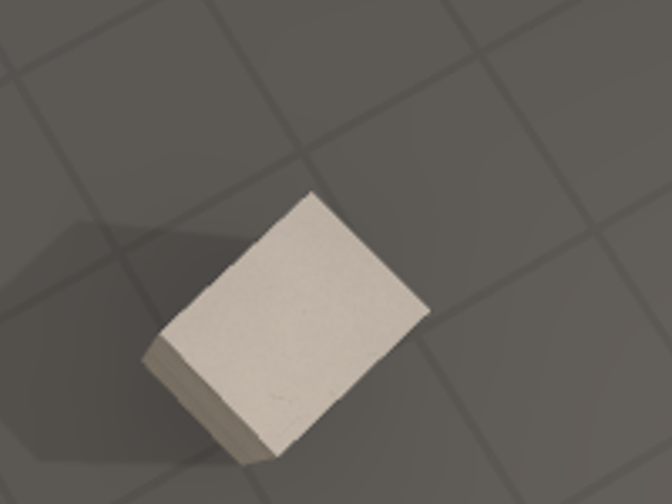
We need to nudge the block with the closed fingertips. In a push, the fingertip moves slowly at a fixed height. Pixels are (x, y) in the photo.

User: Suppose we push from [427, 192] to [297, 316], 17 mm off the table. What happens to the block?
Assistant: It slides along with almost no turn.
